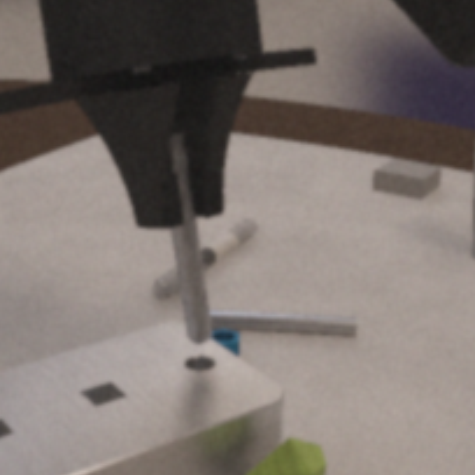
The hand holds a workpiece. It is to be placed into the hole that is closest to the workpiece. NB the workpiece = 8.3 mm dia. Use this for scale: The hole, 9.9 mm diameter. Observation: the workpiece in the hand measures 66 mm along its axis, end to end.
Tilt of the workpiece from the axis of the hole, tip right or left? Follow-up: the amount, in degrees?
right, 7.7 degrees
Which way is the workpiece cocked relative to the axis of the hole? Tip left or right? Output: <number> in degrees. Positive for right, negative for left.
+7.7
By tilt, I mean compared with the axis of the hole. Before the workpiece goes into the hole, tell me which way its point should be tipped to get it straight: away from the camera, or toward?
Away
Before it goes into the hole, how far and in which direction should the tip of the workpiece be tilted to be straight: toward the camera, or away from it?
8.7° away from the camera
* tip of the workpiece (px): [201, 343]
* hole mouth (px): [200, 363]
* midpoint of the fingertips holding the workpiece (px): [181, 220]
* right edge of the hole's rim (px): [215, 362]
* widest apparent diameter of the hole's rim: 31 px
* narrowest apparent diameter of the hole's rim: 15 px
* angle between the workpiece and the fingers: 0.0 degrees
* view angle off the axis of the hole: 61.9 degrees
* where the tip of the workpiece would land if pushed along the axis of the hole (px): [201, 360]
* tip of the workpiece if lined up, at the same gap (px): [199, 345]
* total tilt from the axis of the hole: 11.6 degrees
